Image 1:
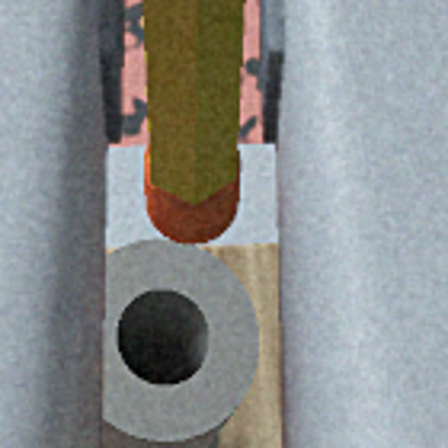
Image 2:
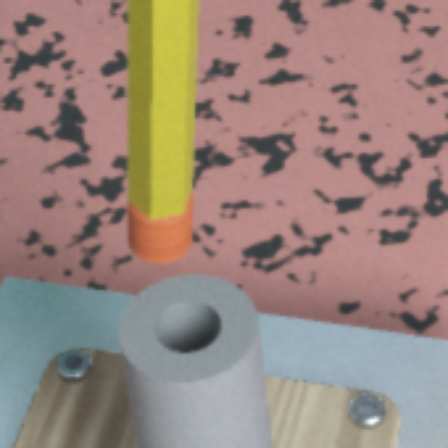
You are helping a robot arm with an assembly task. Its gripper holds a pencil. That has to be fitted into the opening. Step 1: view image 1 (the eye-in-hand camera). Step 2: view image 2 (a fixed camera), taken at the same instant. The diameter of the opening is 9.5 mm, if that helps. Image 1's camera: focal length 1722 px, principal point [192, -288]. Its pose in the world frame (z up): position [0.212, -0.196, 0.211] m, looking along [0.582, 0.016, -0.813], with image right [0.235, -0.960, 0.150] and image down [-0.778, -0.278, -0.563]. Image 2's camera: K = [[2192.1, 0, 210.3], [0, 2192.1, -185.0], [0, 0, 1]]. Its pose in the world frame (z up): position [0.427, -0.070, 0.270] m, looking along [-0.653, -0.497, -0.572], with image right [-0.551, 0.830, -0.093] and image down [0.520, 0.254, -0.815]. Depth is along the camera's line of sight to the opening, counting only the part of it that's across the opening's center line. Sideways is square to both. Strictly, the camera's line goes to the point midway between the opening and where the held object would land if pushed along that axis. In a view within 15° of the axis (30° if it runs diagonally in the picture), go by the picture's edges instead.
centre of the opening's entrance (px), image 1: [163, 336]
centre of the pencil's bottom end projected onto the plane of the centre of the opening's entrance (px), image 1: [158, 278]
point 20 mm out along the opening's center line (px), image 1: [192, 278]
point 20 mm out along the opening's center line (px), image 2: [173, 226]
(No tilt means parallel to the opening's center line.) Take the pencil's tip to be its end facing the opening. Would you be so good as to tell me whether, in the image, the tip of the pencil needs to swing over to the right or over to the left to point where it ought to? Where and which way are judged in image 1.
It needs to swing 9° over to the left.
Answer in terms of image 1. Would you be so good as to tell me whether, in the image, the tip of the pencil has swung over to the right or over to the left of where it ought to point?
It has swung 9° over to the right.
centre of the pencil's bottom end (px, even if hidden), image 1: [192, 203]
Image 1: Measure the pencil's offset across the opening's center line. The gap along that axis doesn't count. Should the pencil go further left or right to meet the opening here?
right
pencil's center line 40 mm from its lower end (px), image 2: [163, 38]
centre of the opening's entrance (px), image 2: [188, 326]
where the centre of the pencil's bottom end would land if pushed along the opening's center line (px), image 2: [177, 358]
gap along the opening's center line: 23.2 mm
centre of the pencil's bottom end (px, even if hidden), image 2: [159, 241]
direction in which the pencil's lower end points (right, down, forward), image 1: [0.00, 0.62, 0.78]
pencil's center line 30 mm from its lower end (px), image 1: [192, 50]
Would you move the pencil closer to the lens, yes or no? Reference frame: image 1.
Yes
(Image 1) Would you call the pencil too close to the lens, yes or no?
No
